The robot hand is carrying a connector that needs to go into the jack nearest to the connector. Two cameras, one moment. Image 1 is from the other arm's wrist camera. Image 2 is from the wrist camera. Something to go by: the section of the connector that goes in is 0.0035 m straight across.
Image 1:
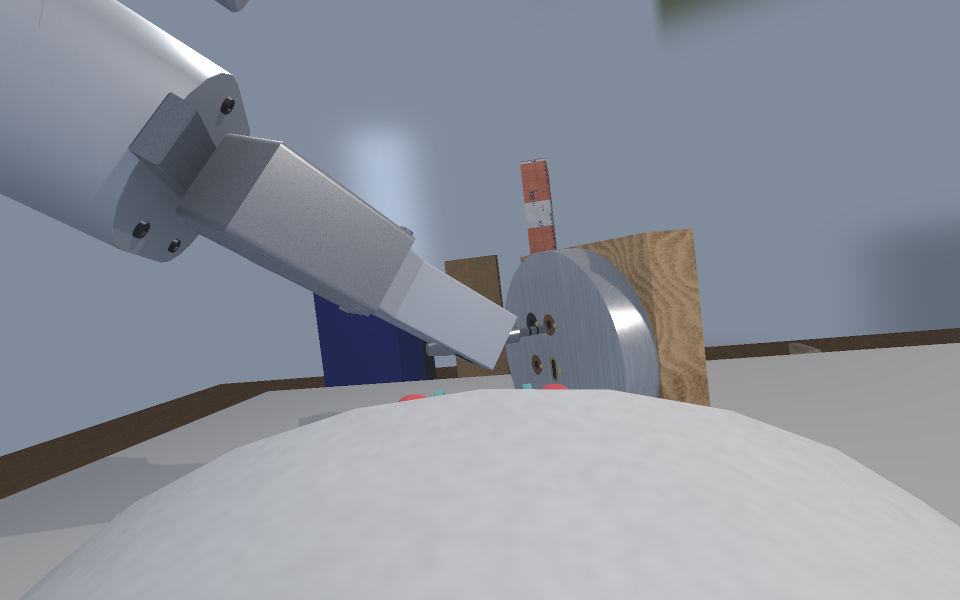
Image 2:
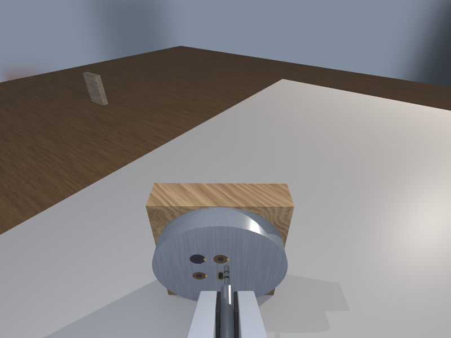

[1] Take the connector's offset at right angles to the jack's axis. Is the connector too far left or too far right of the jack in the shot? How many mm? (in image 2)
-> Right, 3.8 mm
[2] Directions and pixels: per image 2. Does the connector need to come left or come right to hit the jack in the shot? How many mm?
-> Left, 3.8 mm
